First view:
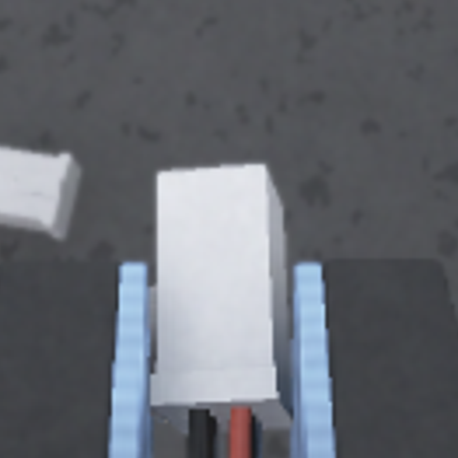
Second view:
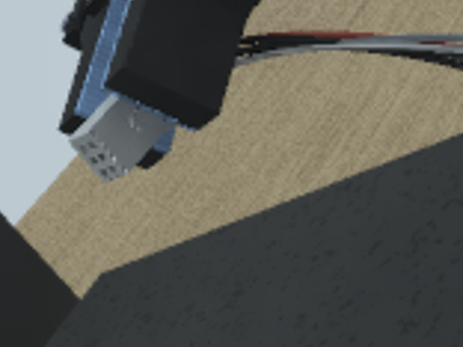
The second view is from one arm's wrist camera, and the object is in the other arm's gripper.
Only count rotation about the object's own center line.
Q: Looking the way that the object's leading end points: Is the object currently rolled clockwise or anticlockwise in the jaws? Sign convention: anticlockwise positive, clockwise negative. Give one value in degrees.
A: 9
